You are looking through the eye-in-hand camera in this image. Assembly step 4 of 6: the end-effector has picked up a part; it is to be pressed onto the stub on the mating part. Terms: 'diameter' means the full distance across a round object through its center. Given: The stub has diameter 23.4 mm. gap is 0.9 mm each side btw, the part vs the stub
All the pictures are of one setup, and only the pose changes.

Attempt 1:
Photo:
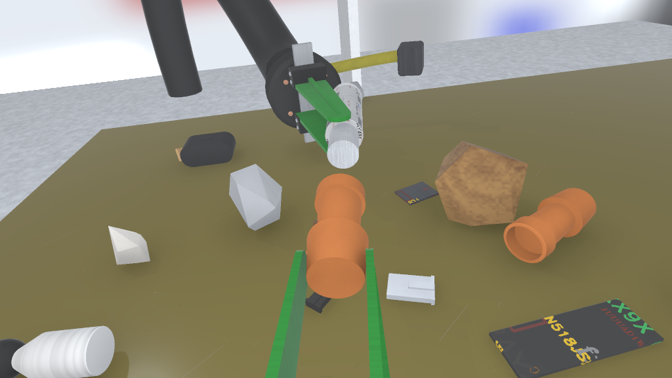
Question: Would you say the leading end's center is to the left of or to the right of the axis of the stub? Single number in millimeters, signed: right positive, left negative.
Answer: 0.0
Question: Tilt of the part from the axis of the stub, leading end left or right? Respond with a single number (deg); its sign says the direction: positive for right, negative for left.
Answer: 0
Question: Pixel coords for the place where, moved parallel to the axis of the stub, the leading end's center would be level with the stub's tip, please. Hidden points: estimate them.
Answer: (343, 154)

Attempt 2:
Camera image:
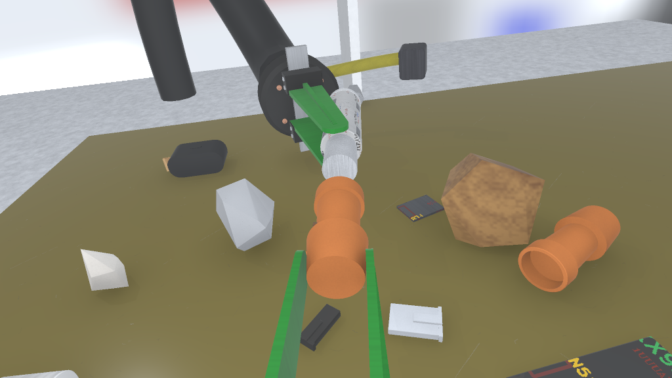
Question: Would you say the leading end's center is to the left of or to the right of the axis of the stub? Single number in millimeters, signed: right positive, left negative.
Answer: 1.2
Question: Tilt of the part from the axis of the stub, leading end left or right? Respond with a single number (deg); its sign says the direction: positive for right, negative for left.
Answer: 0
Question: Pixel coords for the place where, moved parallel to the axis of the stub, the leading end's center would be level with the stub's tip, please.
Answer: (340, 177)

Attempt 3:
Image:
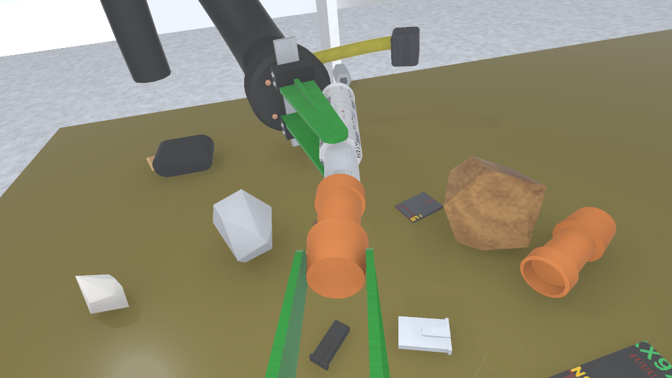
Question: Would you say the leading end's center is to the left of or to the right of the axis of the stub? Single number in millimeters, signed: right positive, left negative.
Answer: -1.4
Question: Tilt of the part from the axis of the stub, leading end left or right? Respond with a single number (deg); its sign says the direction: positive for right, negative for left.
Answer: 3
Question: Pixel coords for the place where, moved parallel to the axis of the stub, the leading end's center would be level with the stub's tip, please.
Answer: (340, 181)

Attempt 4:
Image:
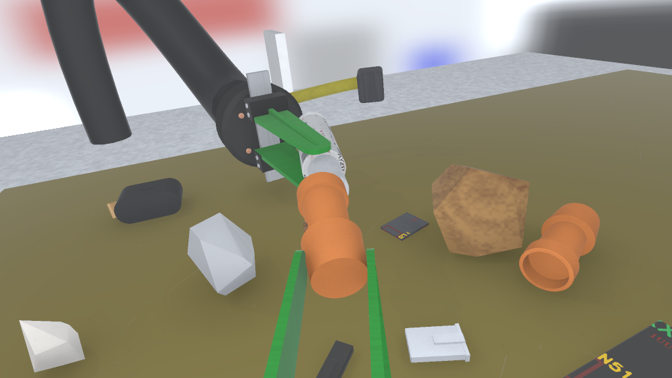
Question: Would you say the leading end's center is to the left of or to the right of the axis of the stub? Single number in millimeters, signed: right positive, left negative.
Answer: -5.7
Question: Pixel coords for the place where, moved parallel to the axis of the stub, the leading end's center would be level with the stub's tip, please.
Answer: (320, 191)

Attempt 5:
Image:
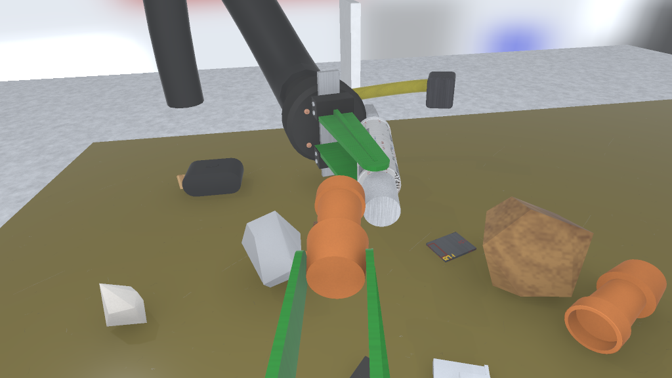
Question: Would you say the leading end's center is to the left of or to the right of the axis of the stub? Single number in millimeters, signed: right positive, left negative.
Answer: -25.4
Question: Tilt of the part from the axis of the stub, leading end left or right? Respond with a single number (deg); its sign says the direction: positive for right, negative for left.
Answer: 0
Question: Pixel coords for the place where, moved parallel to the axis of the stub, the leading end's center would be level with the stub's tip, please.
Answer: (340, 196)

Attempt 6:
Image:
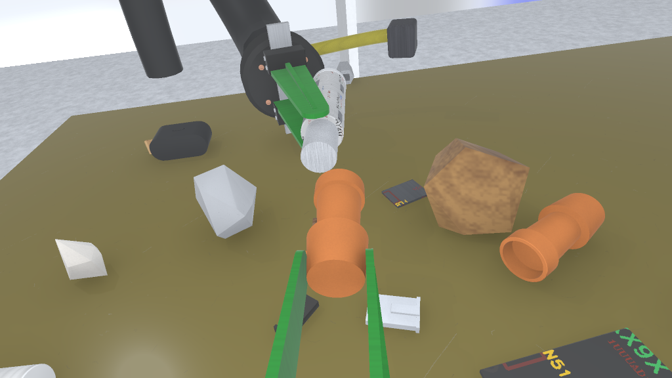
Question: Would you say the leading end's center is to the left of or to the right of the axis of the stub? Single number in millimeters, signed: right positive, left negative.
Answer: 14.9
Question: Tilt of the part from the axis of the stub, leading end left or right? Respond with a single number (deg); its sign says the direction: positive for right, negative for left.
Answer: 0
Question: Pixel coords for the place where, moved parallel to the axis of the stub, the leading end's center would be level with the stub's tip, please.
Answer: (340, 169)

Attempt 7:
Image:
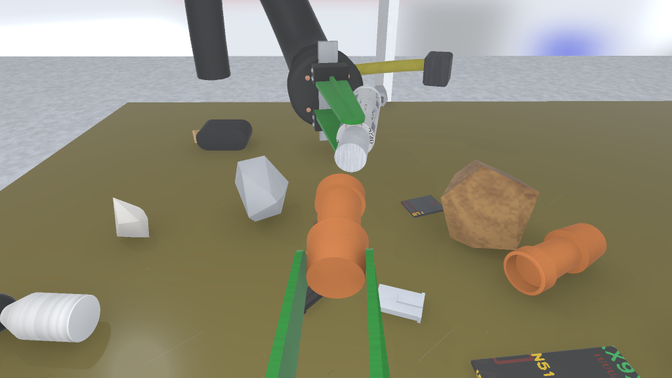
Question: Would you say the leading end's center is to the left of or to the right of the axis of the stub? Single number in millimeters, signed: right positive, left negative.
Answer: 0.0
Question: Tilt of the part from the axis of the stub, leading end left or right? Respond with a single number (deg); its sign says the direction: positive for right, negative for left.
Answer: -6
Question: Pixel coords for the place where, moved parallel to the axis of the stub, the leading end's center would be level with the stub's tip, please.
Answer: (350, 158)

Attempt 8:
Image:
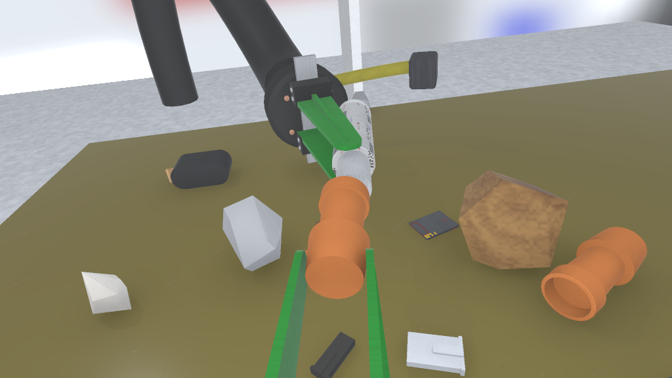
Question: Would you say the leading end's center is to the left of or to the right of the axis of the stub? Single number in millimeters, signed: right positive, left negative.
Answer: -4.9
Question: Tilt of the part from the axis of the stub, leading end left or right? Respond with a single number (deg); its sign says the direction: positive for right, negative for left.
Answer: 3
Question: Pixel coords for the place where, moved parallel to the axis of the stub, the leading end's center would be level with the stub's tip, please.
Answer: (345, 190)
